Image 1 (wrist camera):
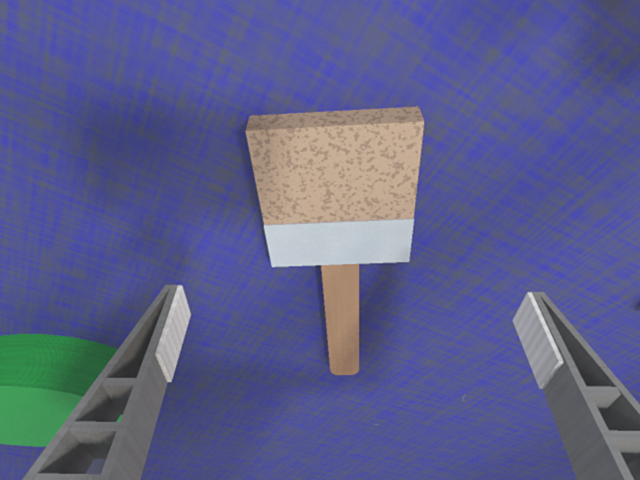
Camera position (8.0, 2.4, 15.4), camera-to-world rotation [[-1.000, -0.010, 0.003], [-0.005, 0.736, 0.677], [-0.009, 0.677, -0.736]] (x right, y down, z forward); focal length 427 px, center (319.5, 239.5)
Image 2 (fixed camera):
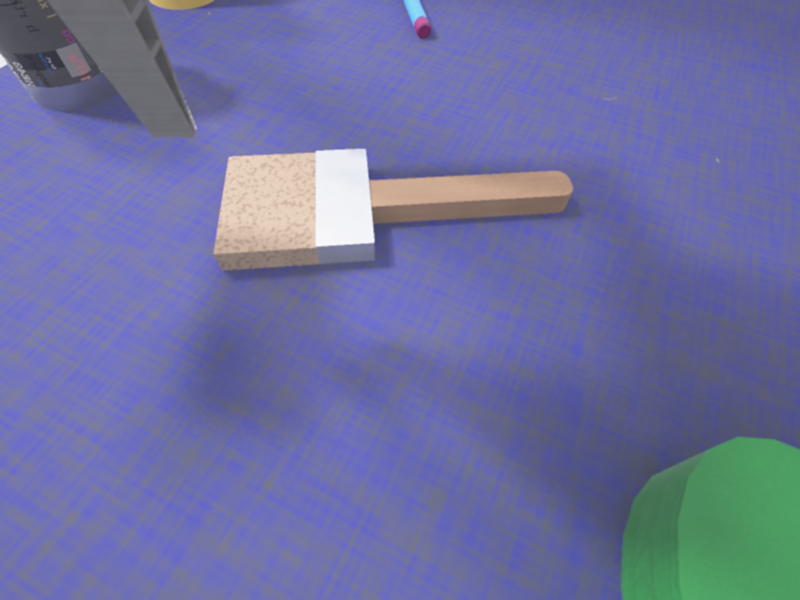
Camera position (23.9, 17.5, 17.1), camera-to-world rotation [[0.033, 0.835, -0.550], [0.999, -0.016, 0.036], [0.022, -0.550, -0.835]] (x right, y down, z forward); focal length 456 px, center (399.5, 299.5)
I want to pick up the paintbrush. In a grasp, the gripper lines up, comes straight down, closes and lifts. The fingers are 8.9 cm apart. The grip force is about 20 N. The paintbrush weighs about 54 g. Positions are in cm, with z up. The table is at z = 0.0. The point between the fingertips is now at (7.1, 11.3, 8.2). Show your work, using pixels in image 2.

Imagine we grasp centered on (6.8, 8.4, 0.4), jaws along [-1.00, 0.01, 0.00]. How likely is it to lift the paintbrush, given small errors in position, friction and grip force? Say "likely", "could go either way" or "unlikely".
Open fingertips: (217, 144) and (177, 272)
Their height above the table: 0.4 cm
Way in: clear.
Between the pads: nothing. They close 0.6 cm to the side of it.
Answer: unlikely
